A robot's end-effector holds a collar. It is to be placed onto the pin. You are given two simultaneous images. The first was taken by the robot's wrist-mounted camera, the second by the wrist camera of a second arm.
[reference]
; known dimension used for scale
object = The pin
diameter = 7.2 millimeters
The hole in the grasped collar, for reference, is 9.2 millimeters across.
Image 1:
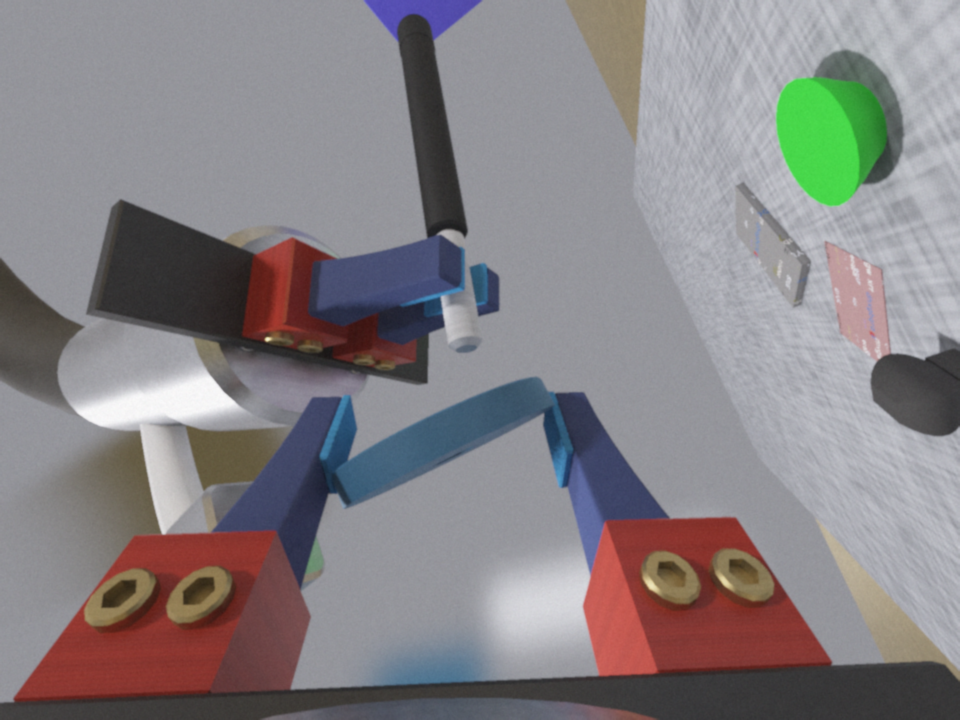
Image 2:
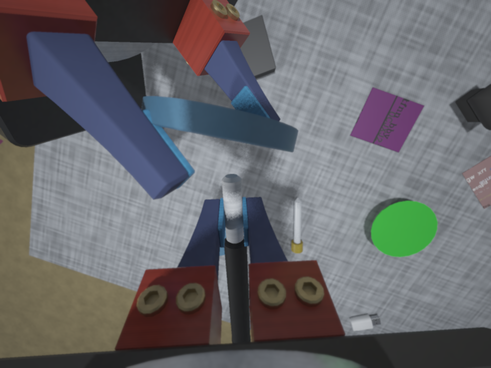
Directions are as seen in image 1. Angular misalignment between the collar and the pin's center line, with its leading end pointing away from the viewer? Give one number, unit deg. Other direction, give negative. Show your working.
If it were straight, the collar would be seen about 79° from end-on
It's seen about 84° from end-on
Its tail end leans 84 - 79 = 5° away from the viewer, so its leading end points toward the viewer
Answer: -5

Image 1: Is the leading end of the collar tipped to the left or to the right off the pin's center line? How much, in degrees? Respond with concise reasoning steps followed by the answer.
Leading end at (441, 427)
10 mm back along its center line: (462, 474)
If it were straight, that would be at (448, 479)
The difference has a component of 14.9 px to the right
At about 5.21 px/mm, that's 14.9 / 5.21 = 2.9 mm
Its tail end leans asin(2.9 / 10) = 17° that way, so its leading end points to the left
Answer: 17 degrees left

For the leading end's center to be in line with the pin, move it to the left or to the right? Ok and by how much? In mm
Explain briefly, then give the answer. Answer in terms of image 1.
Leading end at (441, 427), pin at (466, 349)
Gap along the axis ≈ 15.0 mm
Pushed straight on, it lands at (432, 358)
Its miss has a component of 35.0 px to the left
Scale that way ≈ 4.78 px/mm
Offset = 35.0 / 4.78 = 7.3 mm
Answer: 7.3 mm right

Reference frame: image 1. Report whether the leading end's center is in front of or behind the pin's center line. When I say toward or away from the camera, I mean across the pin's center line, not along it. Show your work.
Image 1: leading end at (441, 427), pin at (466, 349)
Image 2: leading end at (220, 138), pin at (231, 175)
Let g be the gap along the axis, d the offset away from image 1's camera, and s the offset to the right in image 1
s ≈ -7.3 mm
In image 1 it looks 14.7 mm out along the axis: 0.93 g + 0.36 d + 0.02 s = 14.7
In image 2 it looks -2.5 mm across the axis (right is positive): 0.8 d + 0.6 s = -2.5
Solving: g = 15.1 mm, d = 2.3 mm
Answer: Behind
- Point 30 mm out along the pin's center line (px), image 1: (491, 500)
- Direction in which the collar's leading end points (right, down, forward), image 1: [-0.43, -0.87, 0.22]
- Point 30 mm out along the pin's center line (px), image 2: (225, 84)
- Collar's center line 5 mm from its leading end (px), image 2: (223, 121)
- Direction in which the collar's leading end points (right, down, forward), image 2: [-0.19, 0.97, 0.18]
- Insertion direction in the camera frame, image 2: [0.03, 0.93, 0.38]
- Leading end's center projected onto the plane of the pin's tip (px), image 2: (224, 183)
